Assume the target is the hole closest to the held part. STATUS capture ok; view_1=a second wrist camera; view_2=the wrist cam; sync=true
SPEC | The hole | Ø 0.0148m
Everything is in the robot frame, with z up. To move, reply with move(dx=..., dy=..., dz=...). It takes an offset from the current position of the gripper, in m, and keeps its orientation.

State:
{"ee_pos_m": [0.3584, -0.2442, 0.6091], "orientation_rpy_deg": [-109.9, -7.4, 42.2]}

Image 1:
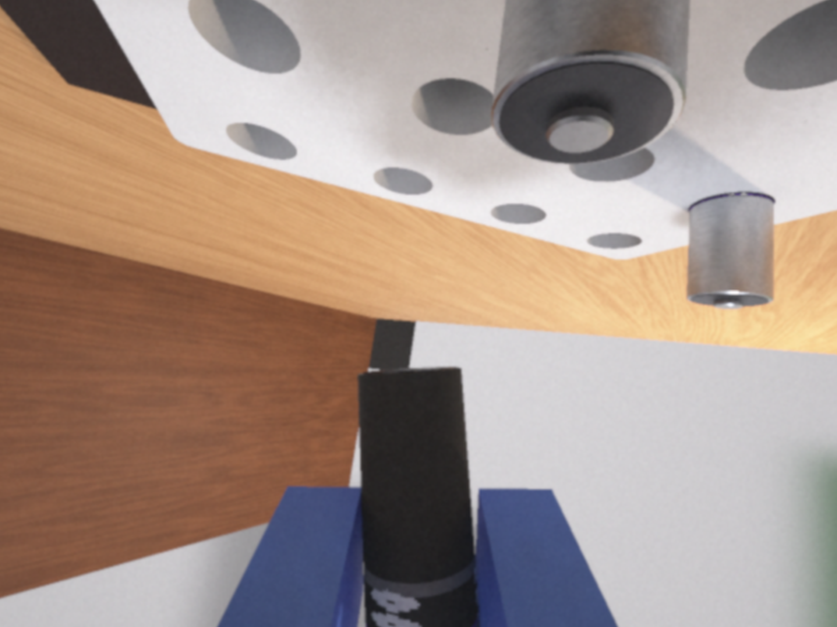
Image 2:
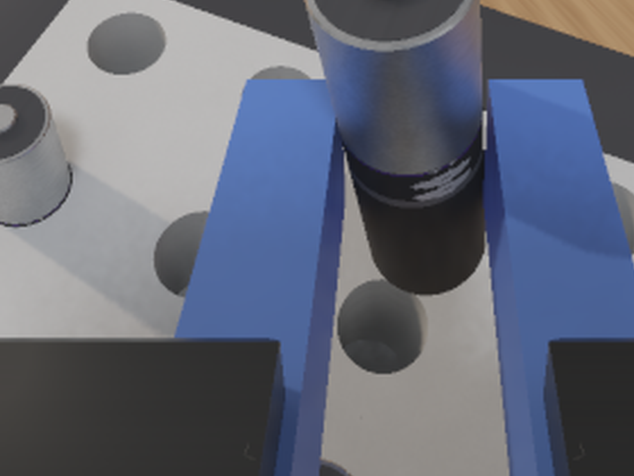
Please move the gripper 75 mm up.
move(dx=0.0000, dy=0.0000, dz=0.0750)
